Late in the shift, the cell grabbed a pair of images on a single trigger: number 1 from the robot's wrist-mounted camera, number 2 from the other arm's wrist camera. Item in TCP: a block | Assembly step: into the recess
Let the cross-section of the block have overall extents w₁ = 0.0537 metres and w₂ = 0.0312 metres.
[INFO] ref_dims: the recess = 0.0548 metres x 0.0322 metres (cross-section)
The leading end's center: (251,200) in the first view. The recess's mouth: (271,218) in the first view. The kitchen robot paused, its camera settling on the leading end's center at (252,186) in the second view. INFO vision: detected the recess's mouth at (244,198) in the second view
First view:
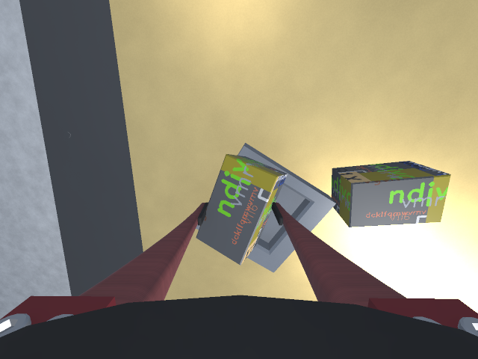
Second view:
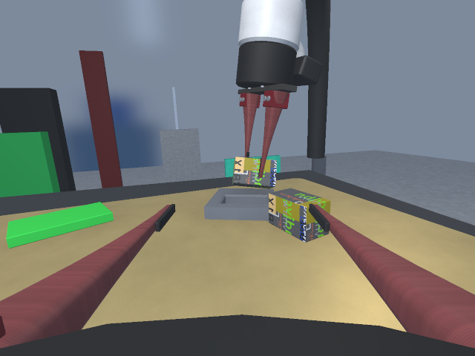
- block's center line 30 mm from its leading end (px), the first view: (236,208)
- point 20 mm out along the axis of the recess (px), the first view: (273,233)
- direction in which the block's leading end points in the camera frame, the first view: [0.37, -0.07, 0.93]
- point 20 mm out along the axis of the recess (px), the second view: (243,183)
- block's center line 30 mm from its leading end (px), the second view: (254,164)
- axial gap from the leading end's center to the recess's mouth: 10.3 mm
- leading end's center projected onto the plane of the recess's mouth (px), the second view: (252,193)
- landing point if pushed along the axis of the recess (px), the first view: (252,194)
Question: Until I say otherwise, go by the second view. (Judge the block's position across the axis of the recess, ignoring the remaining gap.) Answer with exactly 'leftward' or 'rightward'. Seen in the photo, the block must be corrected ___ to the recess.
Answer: leftward
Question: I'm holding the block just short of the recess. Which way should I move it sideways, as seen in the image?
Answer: Left.
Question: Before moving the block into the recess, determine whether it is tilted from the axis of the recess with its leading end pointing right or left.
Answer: left
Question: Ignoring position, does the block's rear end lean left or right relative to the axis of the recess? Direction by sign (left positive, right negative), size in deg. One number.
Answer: -5.9
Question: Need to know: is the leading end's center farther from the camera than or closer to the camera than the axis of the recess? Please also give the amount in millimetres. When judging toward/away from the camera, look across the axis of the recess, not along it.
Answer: farther, 22.7 mm
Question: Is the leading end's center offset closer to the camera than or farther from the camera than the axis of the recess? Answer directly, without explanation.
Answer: farther
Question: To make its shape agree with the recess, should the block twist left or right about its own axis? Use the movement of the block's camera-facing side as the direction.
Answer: left
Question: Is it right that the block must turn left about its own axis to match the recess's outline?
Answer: yes
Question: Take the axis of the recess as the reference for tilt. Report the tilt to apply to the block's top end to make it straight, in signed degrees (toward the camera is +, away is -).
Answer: +20.9°
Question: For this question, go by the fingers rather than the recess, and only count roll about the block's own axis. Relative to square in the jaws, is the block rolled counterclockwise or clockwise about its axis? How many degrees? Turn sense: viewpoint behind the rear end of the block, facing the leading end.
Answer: clockwise, 22.4 deg
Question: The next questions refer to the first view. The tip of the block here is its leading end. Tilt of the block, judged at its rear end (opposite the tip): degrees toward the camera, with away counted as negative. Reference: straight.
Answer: 15.9°
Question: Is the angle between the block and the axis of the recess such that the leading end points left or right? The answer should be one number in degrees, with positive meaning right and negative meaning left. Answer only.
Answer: 14.9
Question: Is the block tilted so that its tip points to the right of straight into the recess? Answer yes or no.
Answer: yes
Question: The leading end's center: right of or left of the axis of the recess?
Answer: left
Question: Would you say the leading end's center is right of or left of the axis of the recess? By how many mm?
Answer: left, 14.1 mm
